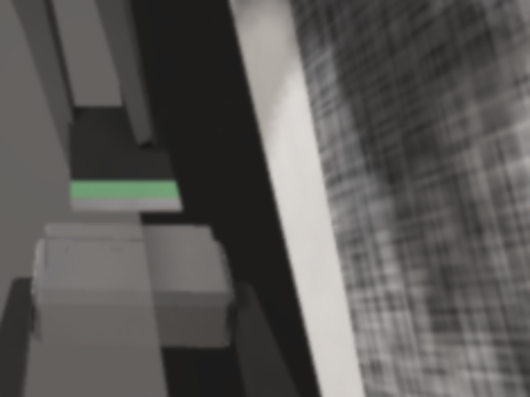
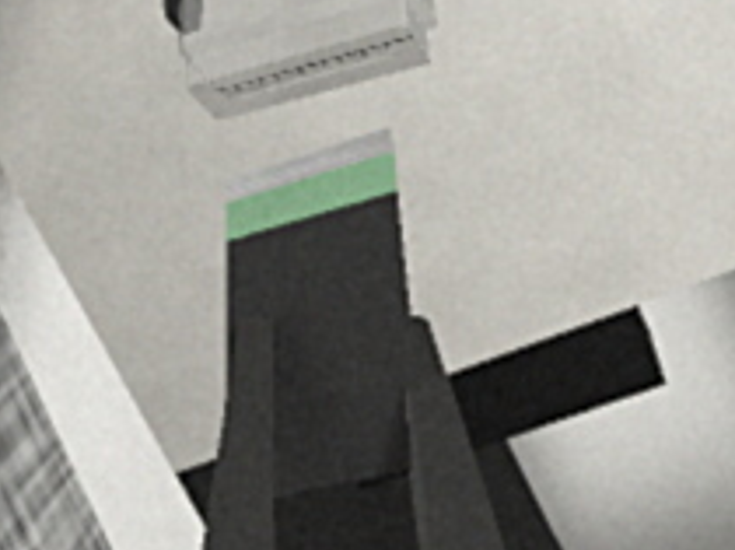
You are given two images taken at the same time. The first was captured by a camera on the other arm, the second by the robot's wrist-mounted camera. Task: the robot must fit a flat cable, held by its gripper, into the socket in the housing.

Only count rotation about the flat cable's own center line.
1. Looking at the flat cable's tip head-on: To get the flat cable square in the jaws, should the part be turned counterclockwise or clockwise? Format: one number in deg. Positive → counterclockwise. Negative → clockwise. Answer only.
27

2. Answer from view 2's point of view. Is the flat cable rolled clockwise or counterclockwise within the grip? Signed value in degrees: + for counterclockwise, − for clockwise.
27
